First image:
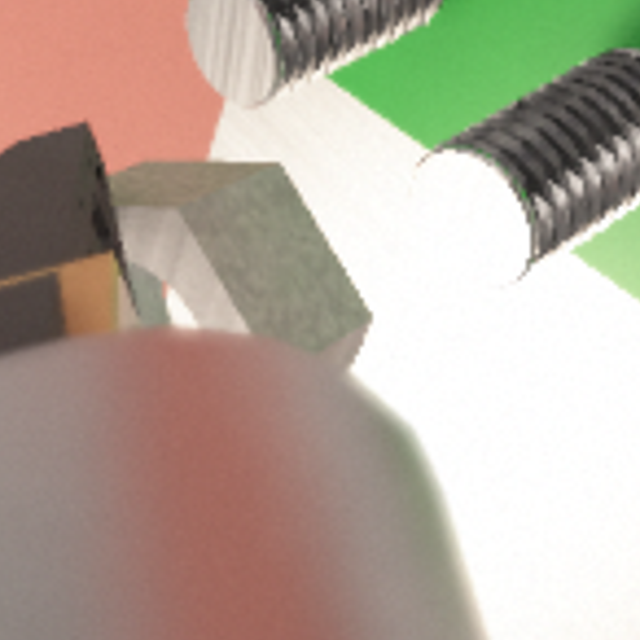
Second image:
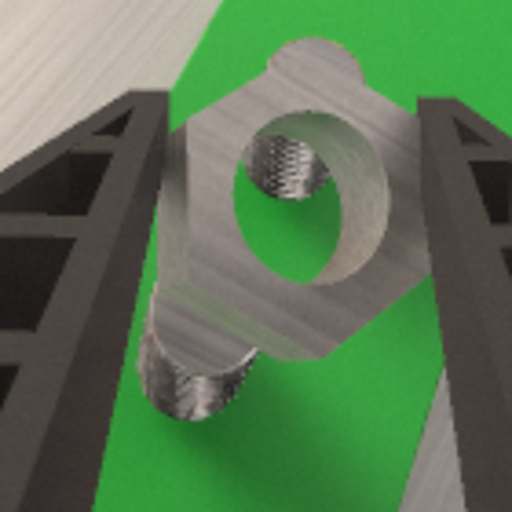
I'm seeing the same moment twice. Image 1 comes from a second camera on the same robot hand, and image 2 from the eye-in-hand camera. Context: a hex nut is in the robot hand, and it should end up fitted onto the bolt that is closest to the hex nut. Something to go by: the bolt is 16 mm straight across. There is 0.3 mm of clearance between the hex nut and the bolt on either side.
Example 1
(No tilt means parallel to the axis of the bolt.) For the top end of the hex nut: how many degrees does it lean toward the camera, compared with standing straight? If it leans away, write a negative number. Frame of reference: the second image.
+8°
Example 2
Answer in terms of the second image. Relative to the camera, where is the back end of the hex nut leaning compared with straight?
Toward the camera
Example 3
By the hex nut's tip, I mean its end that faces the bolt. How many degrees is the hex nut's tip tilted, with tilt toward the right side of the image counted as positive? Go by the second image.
-13°
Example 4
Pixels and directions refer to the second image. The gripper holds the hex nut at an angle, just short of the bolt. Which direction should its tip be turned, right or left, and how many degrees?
Right, 13 degrees
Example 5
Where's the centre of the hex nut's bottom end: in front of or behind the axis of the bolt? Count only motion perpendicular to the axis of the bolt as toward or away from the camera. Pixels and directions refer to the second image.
behind
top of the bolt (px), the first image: [467, 220]
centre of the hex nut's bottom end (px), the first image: [234, 300]
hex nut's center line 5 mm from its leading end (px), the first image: [198, 319]
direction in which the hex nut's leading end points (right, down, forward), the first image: [0.67, -0.34, 0.66]
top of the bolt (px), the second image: [210, 309]
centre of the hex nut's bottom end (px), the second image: [271, 212]
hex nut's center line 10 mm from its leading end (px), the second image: [301, 199]
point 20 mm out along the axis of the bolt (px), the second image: [228, 259]
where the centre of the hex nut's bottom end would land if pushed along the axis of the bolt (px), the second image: [241, 285]
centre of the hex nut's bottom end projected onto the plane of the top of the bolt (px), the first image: [440, 178]
